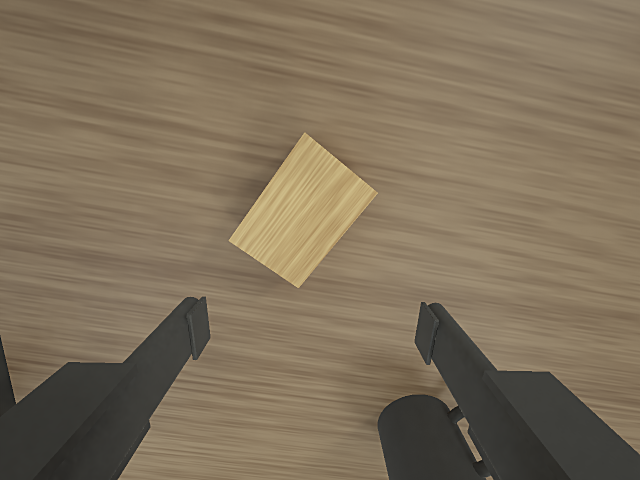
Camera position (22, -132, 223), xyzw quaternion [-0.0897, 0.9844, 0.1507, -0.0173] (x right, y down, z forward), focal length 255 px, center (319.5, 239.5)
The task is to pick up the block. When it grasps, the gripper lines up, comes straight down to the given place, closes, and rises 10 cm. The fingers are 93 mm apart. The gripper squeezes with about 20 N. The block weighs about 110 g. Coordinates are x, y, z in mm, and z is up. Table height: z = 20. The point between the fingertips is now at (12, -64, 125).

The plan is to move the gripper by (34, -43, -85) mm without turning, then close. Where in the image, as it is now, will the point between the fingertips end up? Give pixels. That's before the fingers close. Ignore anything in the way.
(279, 189)

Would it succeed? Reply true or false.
false
